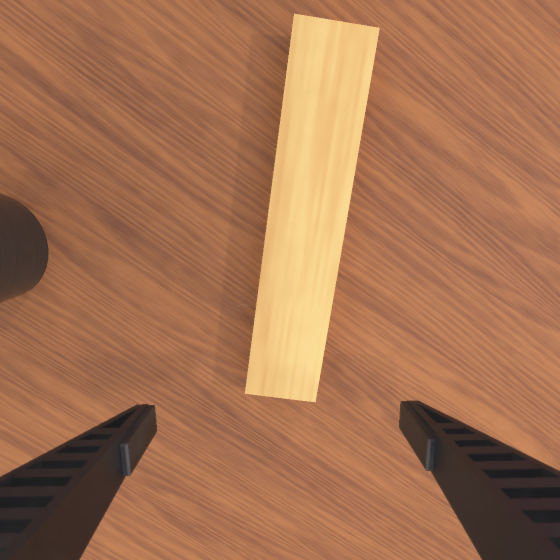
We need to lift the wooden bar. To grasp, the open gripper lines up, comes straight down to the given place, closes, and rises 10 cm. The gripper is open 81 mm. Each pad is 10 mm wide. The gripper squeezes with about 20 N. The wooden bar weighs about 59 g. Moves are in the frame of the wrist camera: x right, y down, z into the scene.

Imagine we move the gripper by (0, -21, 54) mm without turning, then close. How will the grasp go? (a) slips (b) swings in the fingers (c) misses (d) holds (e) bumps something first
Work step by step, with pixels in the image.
Open fingertips: (201, 327) and (357, 325)
Their height above the table: 9 mm
Way in: clear.
The fingers overlap it by 6 mm from their tips.
Width at the pads: 39 mm
Once gripped, the pads press on it about 10° from head-on.
Weight: about 59 g
Center of mass: (304, 228), 51 mm horizontally from the middle of where it's gripped
The pads can hold that.
Answer: d
